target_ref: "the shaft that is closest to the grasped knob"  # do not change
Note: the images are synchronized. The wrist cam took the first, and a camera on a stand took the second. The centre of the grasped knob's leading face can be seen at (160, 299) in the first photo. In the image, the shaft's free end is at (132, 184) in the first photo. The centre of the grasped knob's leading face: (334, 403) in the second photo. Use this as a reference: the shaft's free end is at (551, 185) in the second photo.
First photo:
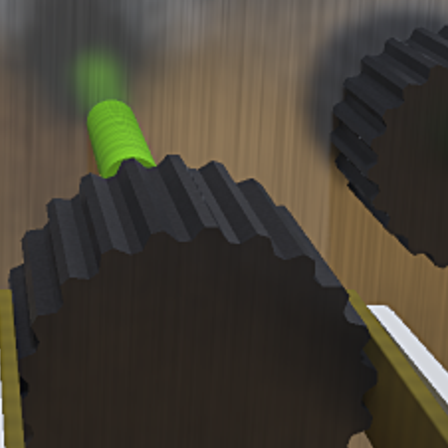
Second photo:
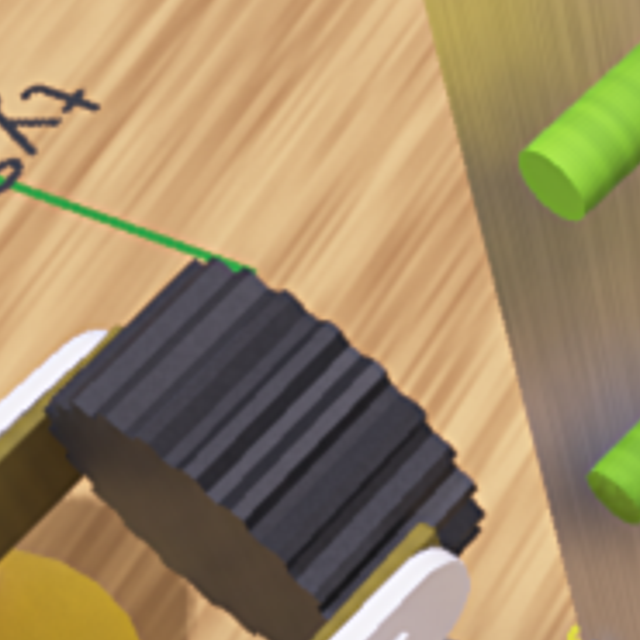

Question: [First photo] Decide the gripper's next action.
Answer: Tilt the grasped knob's back end 3° toward the camera, pivoting on its leading end. Shift the grasped knob 1.1 mm right and 2.0 mm toward the camera. Then push it straight on.
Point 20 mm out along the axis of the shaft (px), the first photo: (153, 245)
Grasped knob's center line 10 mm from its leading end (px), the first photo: (179, 349)
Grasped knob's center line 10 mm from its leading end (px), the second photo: (258, 482)
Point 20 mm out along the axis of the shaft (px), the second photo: (402, 324)
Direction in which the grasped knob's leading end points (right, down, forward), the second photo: [0.60, -0.73, 0.33]
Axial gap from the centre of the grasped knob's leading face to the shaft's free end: 29.1 mm
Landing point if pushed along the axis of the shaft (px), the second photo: (551, 199)
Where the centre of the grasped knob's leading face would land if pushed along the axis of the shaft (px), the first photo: (128, 200)
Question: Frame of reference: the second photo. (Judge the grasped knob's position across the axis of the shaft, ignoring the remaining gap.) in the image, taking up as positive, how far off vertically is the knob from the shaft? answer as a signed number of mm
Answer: -0.9 mm
